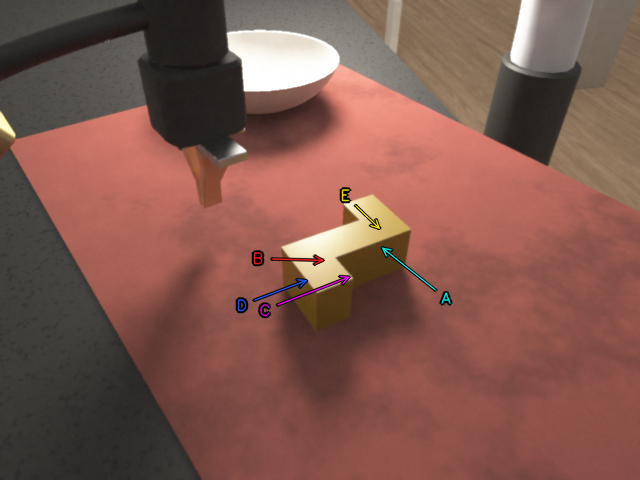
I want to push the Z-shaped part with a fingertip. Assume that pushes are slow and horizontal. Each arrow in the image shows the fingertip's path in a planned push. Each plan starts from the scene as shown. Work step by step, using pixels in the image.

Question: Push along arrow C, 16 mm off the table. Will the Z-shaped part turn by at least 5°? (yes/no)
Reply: Center of mass: [346, 257]
Path: [277, 305] to [348, 277]
Looking along the push, its line passes 16 mm right of the center of mass.
Pushing on the right turns it counterclockwise.
Answer: yes

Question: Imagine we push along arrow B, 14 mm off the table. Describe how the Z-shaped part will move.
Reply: Center of mass: [346, 257]
Path: [271, 259] to [322, 260]
Looking along the push, its line passes 1 mm right of the center of mass.
The fingertip meets that side 59° from head-on, so it slides along it, and the force ends up right of the center of mass.
That turns it counterclockwise.
Answer: It slides, and turns counterclockwise by about 20° (seen from above).

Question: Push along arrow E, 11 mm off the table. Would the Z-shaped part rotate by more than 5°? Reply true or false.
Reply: Center of mass: [346, 257]
Path: [355, 205] to [379, 228]
Looking along the push, its line passes 40 mm left of the center of mass.
Pushing on the left turns it clockwise.
Answer: true
